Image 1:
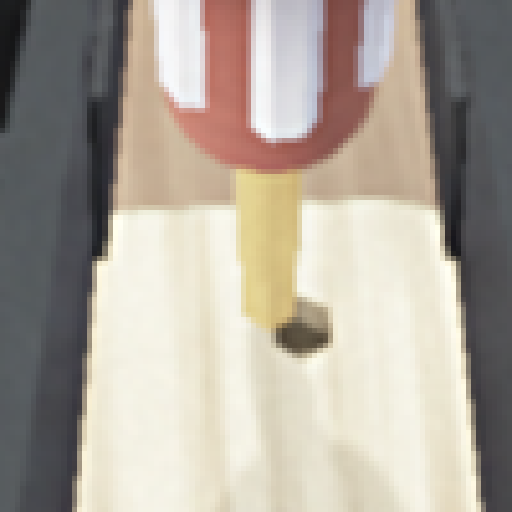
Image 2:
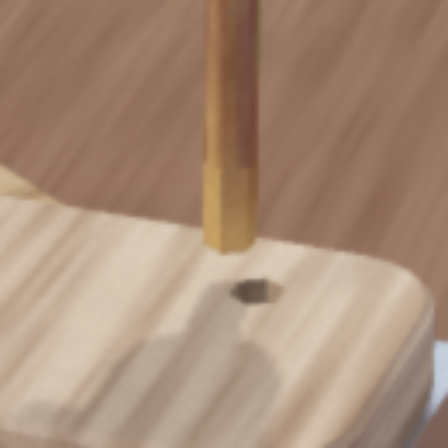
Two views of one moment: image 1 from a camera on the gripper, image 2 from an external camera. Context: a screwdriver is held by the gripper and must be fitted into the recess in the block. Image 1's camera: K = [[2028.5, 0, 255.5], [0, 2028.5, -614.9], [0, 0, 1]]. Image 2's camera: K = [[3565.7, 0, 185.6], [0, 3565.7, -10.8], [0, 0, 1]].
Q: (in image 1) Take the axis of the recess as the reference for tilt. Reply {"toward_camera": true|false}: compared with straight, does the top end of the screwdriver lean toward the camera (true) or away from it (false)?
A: {"toward_camera": false}
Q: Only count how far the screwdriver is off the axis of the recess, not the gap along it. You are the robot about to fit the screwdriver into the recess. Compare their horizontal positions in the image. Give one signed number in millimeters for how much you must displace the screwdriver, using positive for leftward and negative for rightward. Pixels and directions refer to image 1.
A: -3.3 mm
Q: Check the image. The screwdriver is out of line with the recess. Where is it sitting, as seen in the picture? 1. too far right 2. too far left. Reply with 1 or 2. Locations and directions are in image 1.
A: 2
